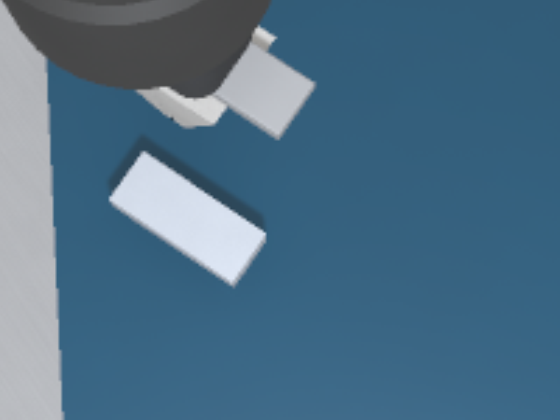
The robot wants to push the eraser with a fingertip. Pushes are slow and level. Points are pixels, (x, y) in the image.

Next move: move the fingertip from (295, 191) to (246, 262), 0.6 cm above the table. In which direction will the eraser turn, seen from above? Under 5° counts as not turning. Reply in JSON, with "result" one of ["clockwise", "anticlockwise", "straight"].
{"result": "clockwise"}
